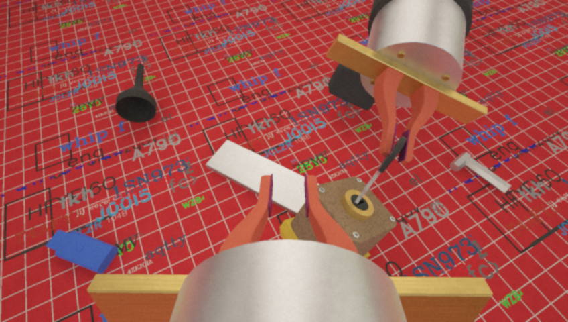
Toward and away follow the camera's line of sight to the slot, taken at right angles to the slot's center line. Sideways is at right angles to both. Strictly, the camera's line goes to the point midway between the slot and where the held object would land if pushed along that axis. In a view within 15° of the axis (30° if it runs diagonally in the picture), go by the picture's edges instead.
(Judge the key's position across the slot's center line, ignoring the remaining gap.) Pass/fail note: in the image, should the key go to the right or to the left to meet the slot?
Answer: To the right
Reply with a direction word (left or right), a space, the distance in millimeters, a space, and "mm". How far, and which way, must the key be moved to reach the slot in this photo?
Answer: right 1.8 mm
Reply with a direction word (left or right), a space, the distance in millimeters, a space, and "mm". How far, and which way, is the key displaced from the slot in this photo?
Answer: left 1.8 mm
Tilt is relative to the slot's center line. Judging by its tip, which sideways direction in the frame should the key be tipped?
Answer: Left
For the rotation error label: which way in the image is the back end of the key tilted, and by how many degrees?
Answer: Left, 3°
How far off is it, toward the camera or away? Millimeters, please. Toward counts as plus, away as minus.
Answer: +3.8 mm
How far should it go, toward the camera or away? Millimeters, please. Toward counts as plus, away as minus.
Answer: -3.8 mm
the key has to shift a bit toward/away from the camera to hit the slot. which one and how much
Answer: away, 3.8 mm
